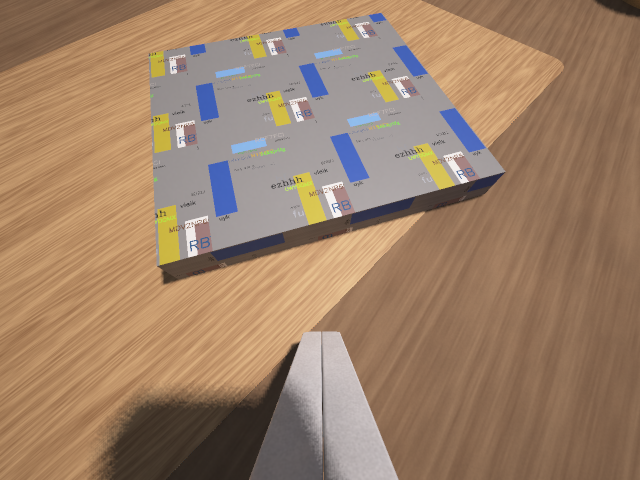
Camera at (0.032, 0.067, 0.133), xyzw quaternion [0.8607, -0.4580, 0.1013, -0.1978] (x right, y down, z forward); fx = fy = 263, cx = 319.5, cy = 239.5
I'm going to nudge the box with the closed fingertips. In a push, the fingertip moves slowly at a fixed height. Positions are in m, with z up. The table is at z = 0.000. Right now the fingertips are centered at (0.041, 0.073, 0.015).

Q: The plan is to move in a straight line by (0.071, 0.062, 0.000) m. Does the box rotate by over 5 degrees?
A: No.

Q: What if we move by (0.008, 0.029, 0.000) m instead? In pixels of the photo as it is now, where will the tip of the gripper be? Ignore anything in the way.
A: (280, 285)

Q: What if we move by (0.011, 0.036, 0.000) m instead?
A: (271, 272)
